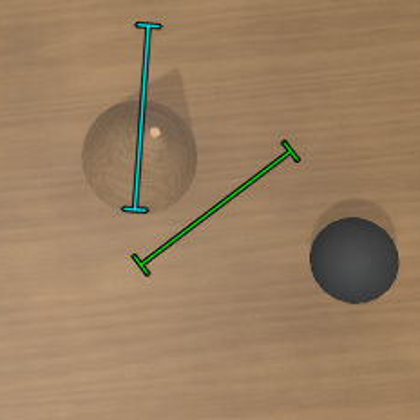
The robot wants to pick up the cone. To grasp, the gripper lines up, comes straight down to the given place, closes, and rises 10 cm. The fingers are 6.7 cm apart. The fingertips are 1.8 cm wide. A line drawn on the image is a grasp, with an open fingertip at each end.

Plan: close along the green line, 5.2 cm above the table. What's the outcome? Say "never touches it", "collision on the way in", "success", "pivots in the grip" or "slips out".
never touches it
